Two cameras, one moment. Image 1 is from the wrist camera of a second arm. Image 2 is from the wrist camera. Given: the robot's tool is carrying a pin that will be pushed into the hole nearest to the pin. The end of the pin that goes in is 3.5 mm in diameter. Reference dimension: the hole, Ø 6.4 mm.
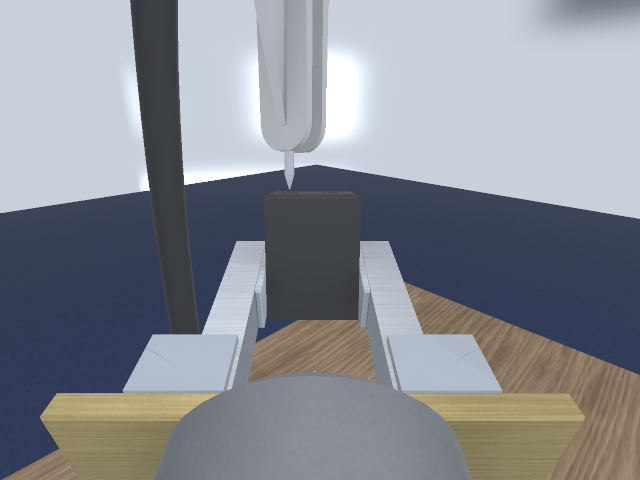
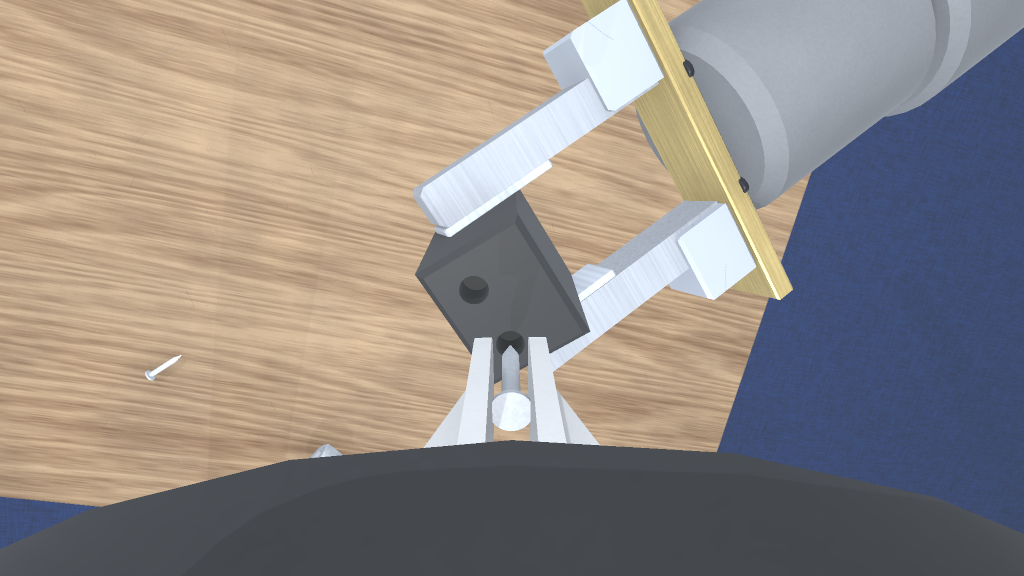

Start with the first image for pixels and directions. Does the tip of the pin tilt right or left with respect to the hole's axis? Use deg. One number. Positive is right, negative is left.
0
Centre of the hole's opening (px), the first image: [289, 192]
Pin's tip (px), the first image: [289, 189]
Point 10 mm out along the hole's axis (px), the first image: [289, 164]
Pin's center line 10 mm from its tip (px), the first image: [289, 161]
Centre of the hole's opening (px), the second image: [510, 344]
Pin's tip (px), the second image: [510, 346]
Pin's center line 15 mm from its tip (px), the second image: [510, 380]
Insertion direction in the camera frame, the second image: [-0.01, -0.34, 0.94]
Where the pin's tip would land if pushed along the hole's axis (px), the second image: [510, 344]
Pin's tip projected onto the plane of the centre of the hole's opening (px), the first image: [289, 192]
